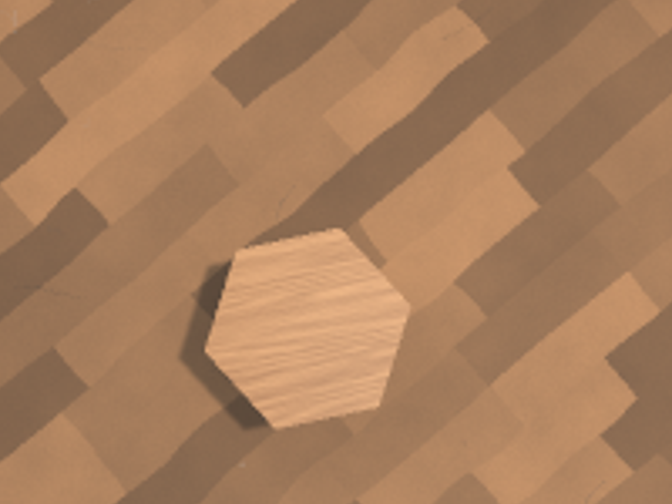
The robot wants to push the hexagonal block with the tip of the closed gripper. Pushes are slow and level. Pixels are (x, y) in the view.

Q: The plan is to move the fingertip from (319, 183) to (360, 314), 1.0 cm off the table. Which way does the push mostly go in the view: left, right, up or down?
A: down

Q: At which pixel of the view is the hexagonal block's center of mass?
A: (303, 332)

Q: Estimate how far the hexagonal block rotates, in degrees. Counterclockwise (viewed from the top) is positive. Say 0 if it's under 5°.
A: -34
